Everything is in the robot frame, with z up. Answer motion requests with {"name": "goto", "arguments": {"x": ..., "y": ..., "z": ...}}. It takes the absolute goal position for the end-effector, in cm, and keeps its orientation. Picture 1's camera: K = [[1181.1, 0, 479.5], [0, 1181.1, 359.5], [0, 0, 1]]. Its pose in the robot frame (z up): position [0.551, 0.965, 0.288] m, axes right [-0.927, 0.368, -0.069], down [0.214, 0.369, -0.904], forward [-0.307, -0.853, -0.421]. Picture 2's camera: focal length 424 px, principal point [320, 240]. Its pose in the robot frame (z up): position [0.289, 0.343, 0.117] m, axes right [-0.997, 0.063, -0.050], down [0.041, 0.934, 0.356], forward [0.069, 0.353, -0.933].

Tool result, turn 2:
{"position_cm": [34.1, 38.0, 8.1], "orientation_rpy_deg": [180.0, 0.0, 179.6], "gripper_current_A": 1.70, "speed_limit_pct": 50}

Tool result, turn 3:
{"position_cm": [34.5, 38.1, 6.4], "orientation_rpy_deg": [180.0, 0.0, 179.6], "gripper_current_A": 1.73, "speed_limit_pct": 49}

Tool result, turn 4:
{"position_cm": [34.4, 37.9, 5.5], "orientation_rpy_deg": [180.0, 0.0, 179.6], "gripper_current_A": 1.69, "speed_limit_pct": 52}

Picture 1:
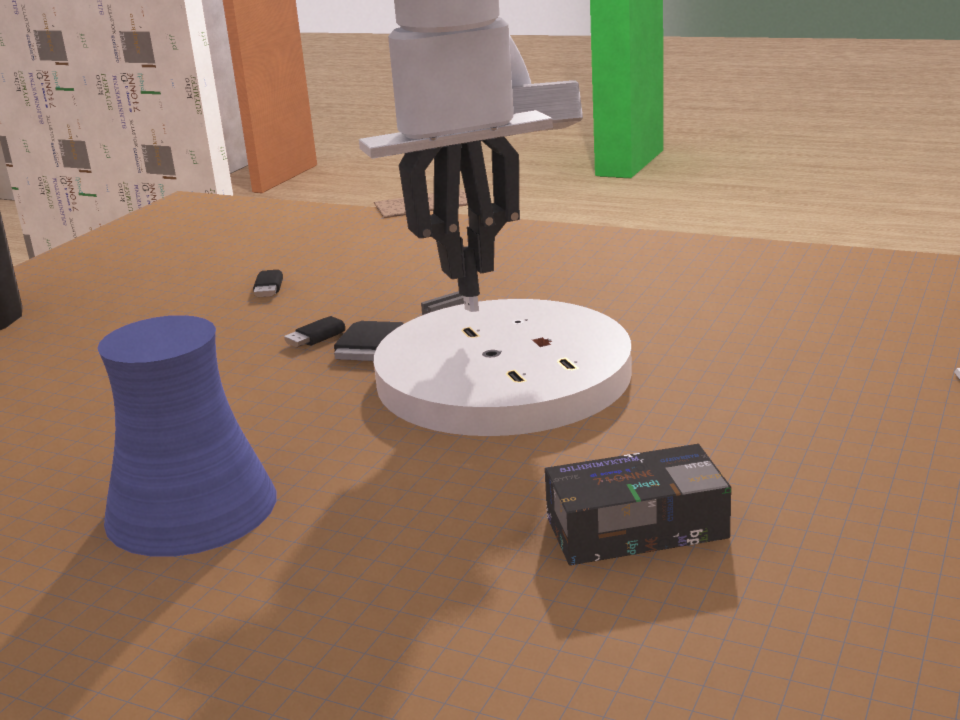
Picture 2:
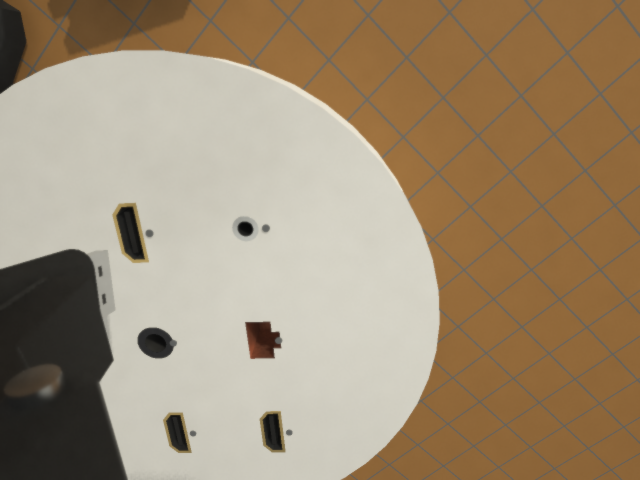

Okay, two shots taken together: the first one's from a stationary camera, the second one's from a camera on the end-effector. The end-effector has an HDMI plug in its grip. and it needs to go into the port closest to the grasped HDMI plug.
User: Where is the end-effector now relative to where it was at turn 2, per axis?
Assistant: [0.3, -0.1, -2.6]
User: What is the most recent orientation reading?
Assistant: [180.0, 0.0, 179.6]
